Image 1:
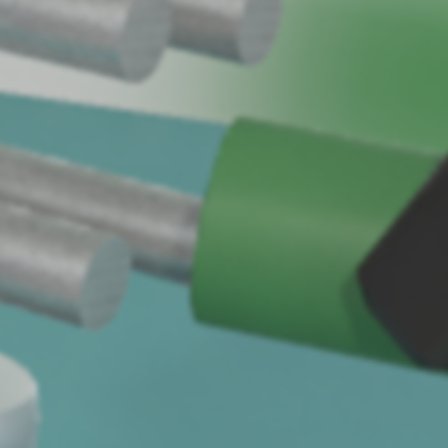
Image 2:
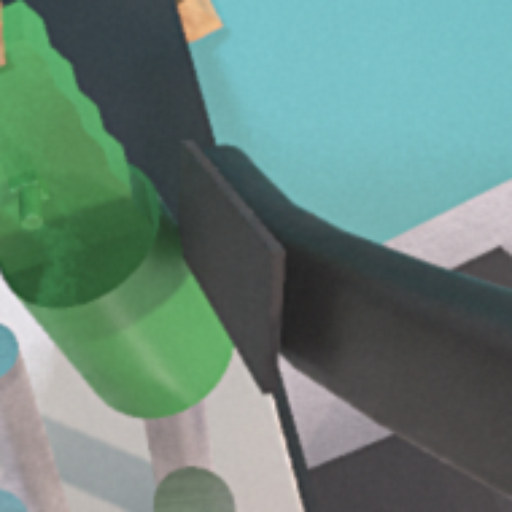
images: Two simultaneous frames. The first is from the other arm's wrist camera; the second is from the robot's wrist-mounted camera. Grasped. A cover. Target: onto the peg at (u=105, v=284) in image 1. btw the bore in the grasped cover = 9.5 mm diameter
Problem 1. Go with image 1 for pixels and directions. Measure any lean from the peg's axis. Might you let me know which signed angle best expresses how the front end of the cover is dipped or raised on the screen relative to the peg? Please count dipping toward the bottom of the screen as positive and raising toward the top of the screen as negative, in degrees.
+4°
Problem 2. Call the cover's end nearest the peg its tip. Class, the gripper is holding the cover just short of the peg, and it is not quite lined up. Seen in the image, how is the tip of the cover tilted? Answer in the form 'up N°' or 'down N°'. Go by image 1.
down 4°
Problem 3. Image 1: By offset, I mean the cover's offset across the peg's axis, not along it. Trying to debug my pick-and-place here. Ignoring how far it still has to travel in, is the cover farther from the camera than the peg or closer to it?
Closer
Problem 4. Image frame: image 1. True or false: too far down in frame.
False
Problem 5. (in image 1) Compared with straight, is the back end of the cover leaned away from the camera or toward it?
Away from the camera
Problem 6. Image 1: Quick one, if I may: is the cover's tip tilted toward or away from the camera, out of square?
Toward
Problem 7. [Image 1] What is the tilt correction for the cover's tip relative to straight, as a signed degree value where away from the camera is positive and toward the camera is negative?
+15°
